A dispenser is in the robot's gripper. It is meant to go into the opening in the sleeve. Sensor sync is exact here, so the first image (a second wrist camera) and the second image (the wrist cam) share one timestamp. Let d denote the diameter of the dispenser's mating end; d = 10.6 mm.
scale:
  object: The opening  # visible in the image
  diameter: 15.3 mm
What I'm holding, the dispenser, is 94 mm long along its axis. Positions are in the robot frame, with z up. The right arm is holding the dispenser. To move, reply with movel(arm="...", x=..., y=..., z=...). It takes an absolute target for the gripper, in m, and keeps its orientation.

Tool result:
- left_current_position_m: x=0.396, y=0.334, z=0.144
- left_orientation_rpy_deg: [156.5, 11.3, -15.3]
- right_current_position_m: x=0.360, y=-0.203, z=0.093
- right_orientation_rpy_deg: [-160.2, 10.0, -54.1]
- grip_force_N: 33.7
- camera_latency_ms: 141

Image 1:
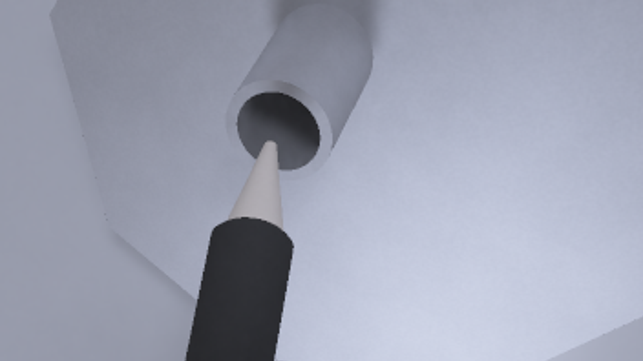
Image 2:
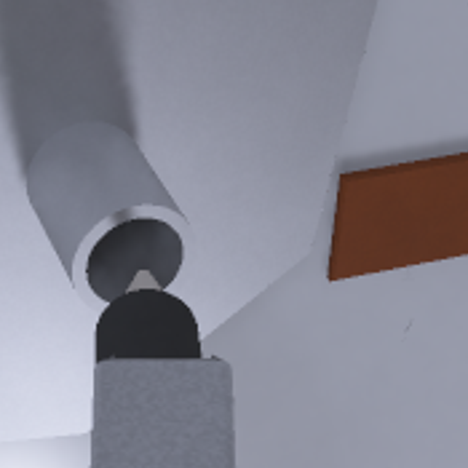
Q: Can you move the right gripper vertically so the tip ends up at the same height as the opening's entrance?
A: movel(arm="right", x=0.360, y=-0.203, z=0.089)
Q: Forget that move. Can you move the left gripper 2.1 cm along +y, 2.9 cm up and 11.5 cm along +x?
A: movel(arm="left", x=0.511, y=0.355, z=0.173)
